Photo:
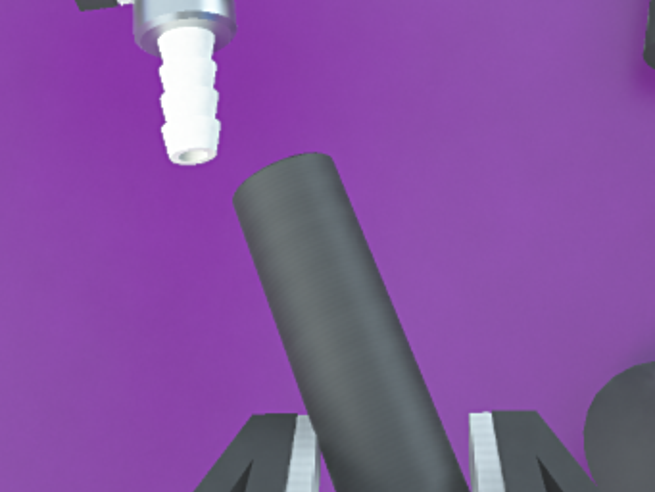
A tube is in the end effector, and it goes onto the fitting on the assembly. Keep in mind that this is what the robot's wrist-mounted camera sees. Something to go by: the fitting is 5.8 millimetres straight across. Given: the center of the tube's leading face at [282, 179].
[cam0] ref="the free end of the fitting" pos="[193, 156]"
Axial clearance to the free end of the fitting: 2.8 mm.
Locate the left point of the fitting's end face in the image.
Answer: [170, 158]
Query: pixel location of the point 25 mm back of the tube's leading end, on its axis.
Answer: [378, 427]
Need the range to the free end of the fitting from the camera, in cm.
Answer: 12.9 cm
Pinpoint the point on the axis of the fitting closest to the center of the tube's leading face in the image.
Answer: [194, 183]
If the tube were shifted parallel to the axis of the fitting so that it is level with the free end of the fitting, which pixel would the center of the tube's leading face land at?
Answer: [279, 153]
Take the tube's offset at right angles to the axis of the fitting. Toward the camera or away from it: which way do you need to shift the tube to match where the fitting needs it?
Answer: Toward
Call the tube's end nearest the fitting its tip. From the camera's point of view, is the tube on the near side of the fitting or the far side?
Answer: The far side.
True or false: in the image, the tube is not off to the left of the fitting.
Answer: True
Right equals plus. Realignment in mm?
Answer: -9 mm
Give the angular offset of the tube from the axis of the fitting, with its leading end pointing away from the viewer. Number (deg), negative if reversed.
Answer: 3
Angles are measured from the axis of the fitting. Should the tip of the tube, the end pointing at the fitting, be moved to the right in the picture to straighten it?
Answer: Yes
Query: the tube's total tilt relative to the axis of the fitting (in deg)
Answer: 15 degrees
